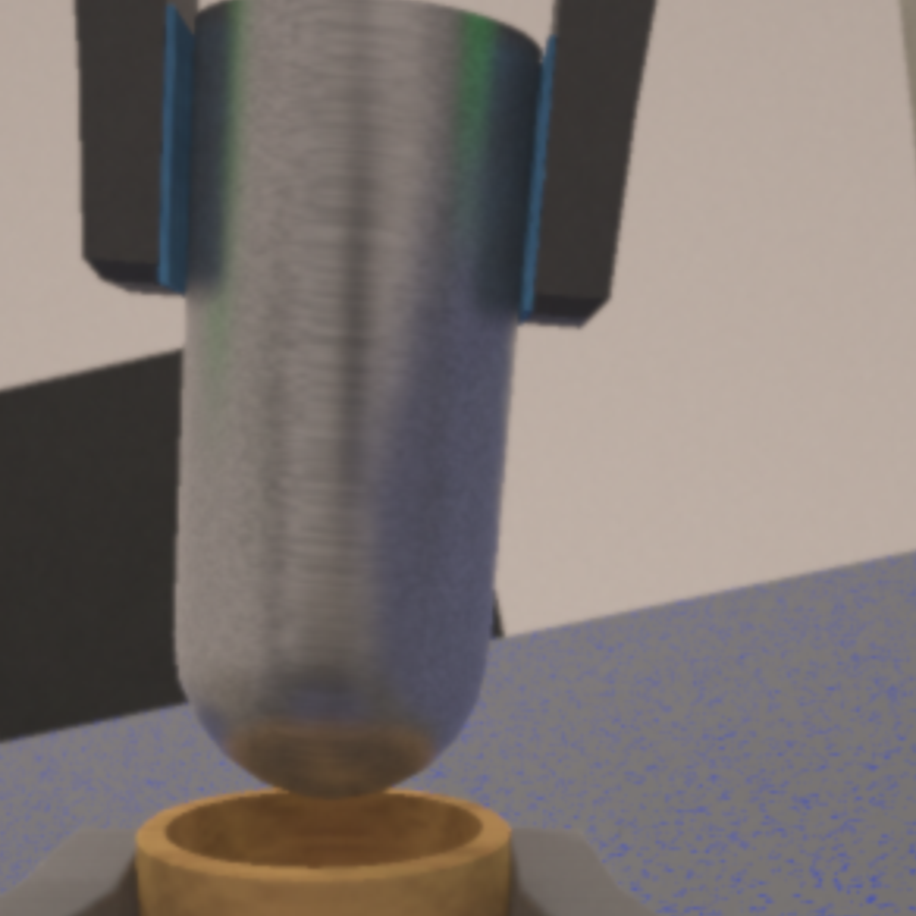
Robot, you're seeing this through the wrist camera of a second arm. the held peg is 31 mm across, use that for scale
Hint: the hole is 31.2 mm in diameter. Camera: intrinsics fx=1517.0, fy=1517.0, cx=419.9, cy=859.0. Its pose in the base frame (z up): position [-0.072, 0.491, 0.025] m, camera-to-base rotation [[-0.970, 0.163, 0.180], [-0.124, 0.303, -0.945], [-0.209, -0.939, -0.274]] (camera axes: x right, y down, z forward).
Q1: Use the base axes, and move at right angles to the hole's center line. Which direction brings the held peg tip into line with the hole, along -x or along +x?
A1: -x
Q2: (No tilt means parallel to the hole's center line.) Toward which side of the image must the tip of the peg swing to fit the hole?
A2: Right
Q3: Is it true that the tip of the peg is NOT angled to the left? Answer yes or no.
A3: no
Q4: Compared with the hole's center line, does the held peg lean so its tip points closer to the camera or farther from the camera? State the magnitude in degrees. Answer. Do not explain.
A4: Farther, 0.7°
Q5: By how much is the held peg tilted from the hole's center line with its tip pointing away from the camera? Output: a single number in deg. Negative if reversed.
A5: 0.7
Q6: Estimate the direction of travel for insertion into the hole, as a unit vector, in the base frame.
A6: [0.21, 0.04, -0.98]
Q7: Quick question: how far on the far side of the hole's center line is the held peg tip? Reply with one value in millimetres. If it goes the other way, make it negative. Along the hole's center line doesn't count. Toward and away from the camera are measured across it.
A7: 5.8
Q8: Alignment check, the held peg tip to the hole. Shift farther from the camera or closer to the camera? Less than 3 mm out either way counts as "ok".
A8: Closer
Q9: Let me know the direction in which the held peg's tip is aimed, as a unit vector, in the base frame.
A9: [0.28, 0.04, -0.96]
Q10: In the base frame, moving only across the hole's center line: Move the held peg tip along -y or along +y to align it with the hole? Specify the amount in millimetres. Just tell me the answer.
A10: +y, 5.7 mm
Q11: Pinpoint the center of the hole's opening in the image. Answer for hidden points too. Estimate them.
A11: (324, 825)
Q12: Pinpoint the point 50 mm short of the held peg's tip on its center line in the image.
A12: (355, 269)
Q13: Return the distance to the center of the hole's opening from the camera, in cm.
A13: 15.0 cm
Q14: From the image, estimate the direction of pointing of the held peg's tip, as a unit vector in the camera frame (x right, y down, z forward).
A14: [-0.08, 0.96, 0.27]
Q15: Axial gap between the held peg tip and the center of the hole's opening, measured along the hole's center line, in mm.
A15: 2.0 mm
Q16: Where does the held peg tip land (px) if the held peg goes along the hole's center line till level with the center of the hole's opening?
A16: (324, 811)
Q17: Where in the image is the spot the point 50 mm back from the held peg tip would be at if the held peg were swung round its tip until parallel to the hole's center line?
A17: (315, 267)
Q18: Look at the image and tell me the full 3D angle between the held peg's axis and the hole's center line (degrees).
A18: 4.4°
